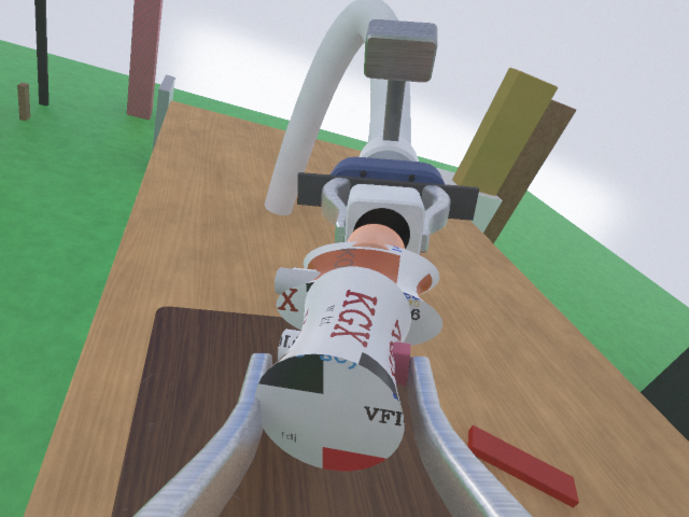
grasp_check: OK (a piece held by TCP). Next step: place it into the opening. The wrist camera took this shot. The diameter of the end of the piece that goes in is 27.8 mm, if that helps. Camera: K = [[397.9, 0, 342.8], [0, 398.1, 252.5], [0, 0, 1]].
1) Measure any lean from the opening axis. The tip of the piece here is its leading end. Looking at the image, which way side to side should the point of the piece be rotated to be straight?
Left
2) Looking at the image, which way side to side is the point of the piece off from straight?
Right
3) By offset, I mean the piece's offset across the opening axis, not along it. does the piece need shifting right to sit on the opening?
yes
